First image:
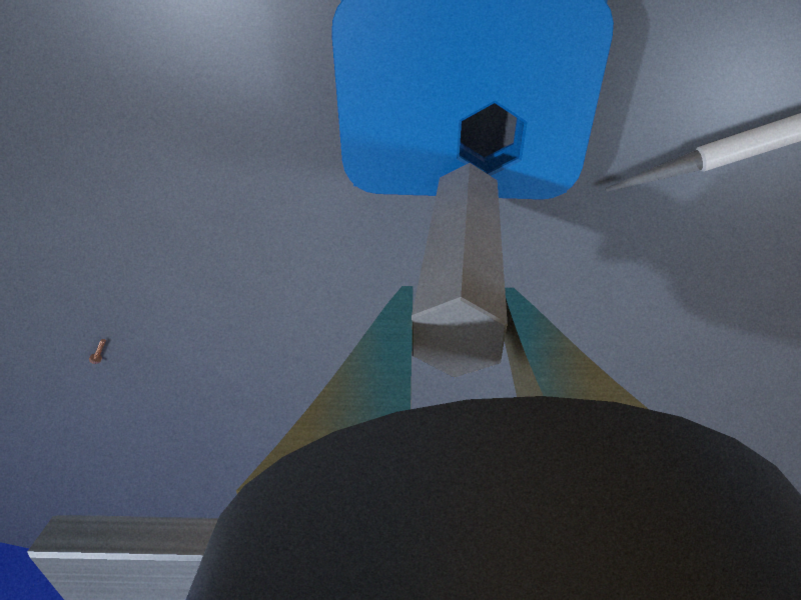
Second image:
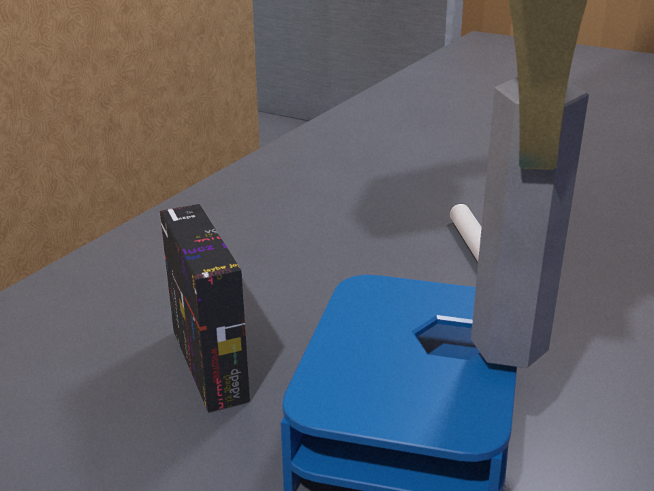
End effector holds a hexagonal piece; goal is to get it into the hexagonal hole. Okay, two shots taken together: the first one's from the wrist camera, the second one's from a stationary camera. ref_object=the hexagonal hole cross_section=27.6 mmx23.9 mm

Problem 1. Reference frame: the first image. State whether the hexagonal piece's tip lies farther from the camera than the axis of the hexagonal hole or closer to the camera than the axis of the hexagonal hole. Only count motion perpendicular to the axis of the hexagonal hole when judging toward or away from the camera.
Farther
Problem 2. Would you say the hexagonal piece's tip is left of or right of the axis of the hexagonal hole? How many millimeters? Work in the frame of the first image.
Left, 12 mm
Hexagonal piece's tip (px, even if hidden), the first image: (467, 194)
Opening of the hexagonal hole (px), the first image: (490, 140)
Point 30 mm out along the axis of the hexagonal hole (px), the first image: (496, 167)
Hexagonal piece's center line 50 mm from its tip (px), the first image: (462, 255)
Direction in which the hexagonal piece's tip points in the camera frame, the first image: [0.13, -0.58, 0.80]
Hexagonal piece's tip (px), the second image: (509, 345)
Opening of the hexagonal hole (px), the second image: (452, 336)
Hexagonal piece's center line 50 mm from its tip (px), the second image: (525, 219)
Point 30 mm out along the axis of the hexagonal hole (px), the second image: (457, 264)
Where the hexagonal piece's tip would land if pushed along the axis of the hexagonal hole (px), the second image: (507, 357)
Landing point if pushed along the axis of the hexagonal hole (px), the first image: (466, 189)
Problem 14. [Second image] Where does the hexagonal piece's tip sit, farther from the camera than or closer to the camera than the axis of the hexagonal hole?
Closer
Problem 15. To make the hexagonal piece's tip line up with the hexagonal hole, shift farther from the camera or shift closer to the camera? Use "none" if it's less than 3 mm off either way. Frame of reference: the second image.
Farther
